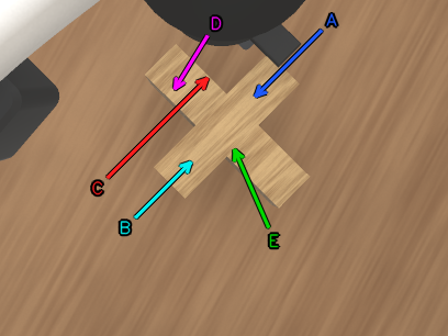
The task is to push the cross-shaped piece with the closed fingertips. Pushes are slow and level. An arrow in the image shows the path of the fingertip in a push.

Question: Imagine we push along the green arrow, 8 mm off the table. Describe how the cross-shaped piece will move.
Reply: It slides, and turns counterclockwise by about 5° (seen from above).
